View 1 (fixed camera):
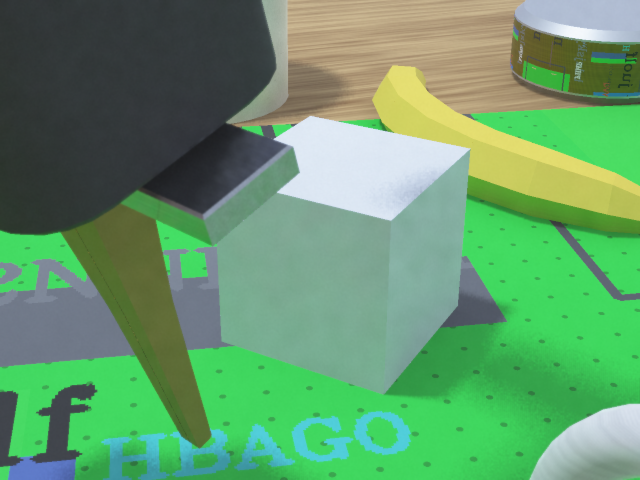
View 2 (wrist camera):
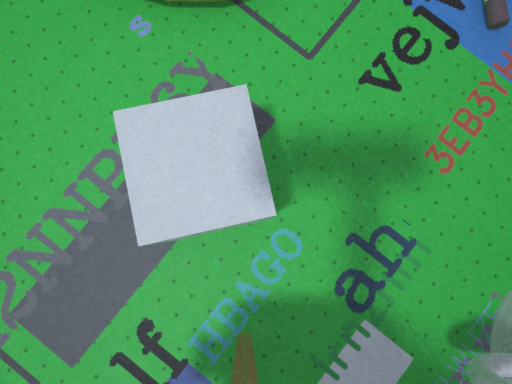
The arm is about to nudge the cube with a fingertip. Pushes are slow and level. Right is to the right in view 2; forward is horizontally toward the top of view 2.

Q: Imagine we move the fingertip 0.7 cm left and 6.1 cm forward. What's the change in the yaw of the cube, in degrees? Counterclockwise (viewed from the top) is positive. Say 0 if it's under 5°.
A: 7
